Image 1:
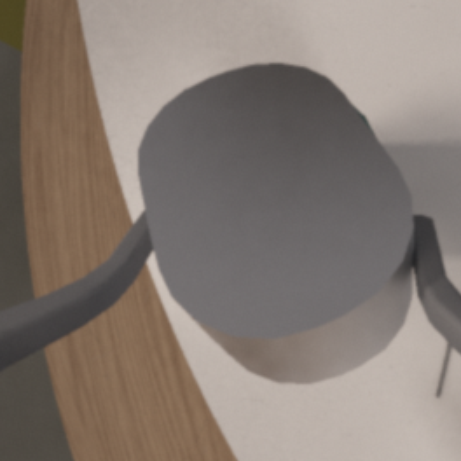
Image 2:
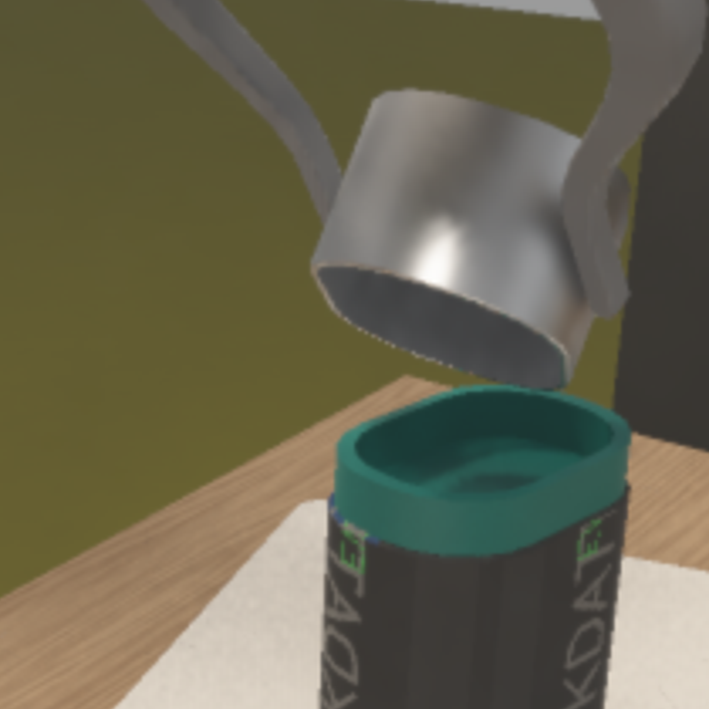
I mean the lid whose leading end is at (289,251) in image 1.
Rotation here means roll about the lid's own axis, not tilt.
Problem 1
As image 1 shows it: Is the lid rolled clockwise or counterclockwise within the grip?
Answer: counterclockwise
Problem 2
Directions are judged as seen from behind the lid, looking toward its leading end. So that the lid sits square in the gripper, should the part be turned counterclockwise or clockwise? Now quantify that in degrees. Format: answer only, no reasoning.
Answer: clockwise, 27°
